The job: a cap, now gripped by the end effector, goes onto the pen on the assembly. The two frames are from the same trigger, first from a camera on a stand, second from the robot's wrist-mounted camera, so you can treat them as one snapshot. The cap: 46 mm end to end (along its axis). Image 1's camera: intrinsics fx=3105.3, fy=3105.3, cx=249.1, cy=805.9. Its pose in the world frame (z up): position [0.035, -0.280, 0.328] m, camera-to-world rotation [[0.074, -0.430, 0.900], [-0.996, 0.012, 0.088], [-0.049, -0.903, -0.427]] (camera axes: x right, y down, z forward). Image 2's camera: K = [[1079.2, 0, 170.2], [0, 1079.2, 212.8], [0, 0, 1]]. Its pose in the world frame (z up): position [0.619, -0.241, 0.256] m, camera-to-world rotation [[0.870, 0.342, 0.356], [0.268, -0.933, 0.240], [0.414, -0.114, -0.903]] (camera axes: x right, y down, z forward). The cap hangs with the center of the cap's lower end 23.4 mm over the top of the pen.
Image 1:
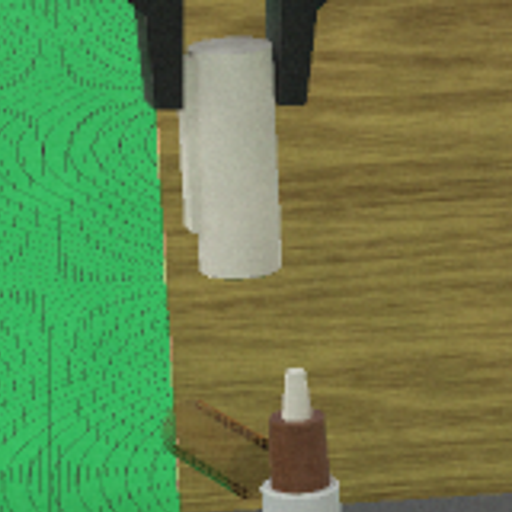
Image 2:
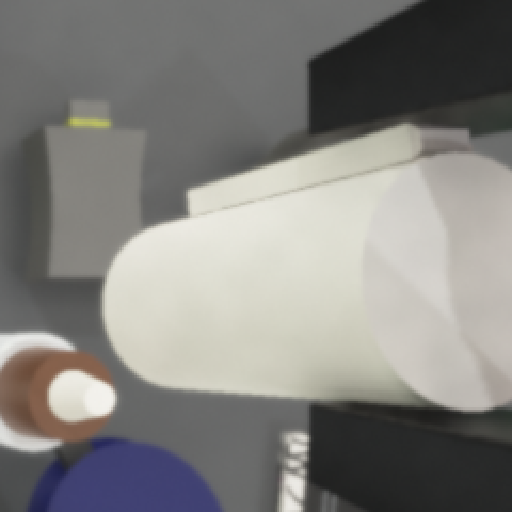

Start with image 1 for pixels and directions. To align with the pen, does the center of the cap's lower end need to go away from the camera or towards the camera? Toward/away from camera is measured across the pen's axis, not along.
away
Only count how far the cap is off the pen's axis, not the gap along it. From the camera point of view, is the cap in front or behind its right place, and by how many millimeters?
In front, 2.5 mm
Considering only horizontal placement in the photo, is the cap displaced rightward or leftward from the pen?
It's displaced leftward.
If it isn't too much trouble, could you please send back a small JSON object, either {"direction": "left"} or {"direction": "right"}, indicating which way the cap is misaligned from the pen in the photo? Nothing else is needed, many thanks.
{"direction": "left"}
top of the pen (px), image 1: [295, 370]
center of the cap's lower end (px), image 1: [240, 268]
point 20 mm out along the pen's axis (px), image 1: [291, 278]
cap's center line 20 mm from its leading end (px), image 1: [235, 173]
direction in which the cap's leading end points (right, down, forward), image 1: [0.05, 0.90, 0.43]
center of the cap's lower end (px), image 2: [178, 305]
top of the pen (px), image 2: [99, 399]
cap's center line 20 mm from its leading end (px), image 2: [274, 296]
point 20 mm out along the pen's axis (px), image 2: [166, 407]
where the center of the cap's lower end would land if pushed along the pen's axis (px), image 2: [99, 312]
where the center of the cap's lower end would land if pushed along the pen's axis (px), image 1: [246, 376]
